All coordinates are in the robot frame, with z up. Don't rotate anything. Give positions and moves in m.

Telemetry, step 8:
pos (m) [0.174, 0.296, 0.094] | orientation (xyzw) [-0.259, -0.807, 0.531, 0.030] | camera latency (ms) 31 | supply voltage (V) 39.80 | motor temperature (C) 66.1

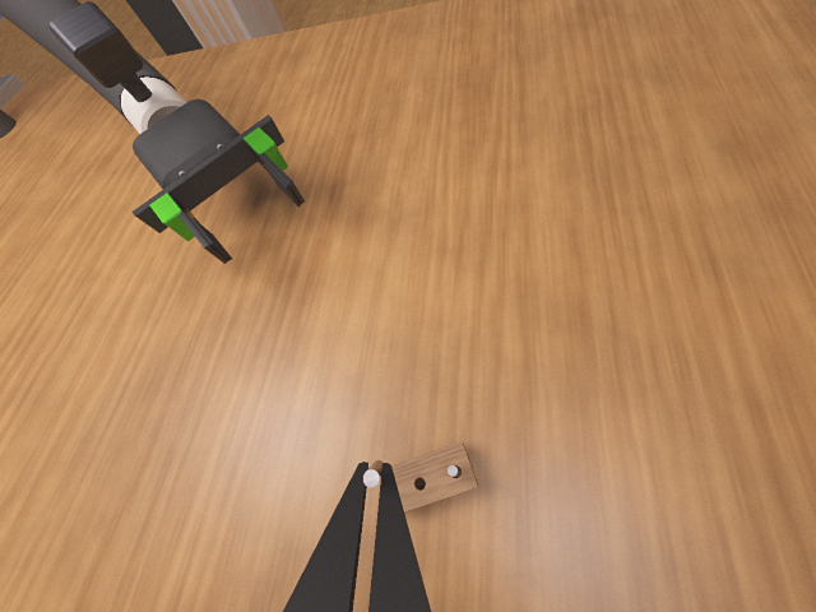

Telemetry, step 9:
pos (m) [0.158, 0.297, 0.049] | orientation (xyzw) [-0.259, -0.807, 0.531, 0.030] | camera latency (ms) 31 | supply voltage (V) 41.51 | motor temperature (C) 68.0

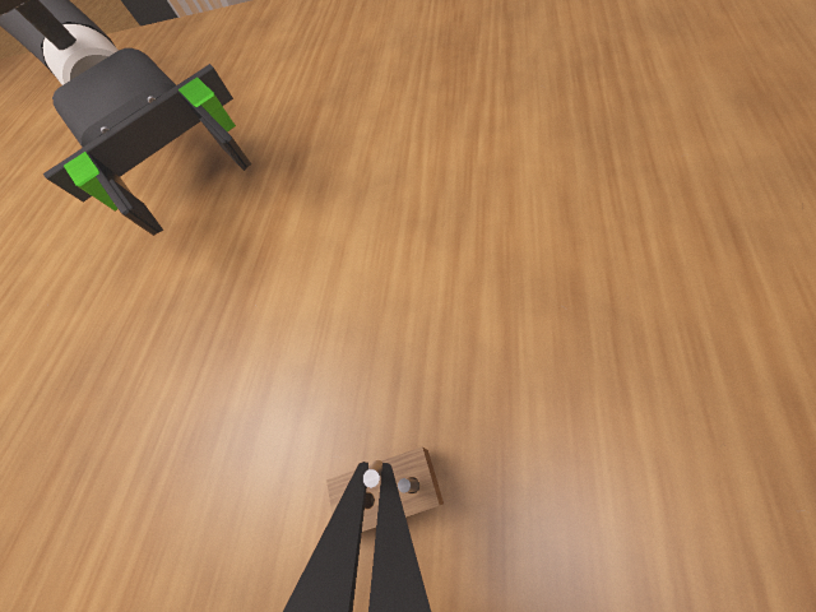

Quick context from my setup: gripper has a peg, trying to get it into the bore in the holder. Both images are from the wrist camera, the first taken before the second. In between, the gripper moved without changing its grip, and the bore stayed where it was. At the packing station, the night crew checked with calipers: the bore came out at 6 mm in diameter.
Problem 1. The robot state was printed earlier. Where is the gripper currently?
[0.158, 0.297, 0.049]
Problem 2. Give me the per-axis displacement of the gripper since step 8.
[-0.016, 0.001, -0.045]
